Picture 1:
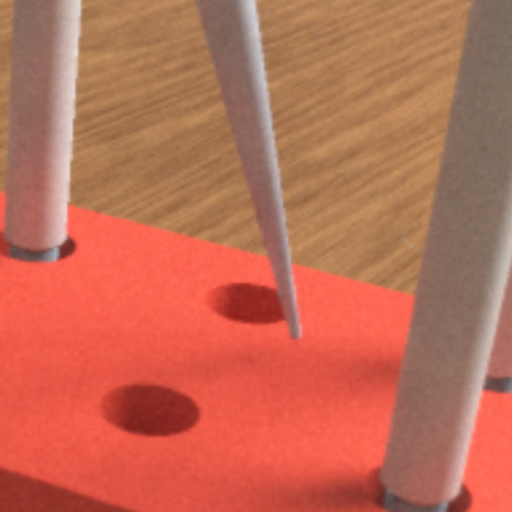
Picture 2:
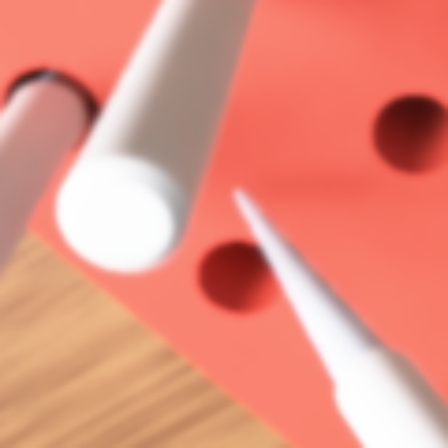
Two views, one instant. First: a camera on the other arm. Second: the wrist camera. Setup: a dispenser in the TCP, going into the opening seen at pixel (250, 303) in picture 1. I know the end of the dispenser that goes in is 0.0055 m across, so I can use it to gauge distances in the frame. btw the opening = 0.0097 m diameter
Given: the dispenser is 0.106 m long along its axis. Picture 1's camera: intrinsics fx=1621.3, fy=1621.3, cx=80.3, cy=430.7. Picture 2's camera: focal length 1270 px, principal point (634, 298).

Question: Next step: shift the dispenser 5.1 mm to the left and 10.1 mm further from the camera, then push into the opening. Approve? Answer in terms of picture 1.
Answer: Not yet. Tilt the dispenser's back end 16.1° to the right and 12.0° further from the camera, pivoting on its tip. Then make that move, and guide it straight in.
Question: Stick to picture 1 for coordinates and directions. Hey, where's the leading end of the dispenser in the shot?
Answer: (295, 336)
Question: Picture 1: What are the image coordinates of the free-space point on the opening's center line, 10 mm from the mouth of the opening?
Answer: (261, 217)
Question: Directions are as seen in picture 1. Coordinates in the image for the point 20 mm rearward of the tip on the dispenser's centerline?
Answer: (260, 169)
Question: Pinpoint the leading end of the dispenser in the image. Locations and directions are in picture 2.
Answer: (239, 193)
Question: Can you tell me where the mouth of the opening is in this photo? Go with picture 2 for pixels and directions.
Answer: (240, 277)
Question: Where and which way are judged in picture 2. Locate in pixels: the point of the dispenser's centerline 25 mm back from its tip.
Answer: (310, 290)
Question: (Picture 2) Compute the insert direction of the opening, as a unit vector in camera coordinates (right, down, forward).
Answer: [-0.17, -0.48, 0.86]
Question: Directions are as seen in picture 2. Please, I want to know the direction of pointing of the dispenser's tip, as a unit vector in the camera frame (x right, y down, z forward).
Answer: [-0.50, -0.42, 0.76]
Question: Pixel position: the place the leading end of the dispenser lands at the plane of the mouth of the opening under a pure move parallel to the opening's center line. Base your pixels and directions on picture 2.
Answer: (241, 185)
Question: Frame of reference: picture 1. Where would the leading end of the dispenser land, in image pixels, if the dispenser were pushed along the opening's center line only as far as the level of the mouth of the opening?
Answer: (293, 354)
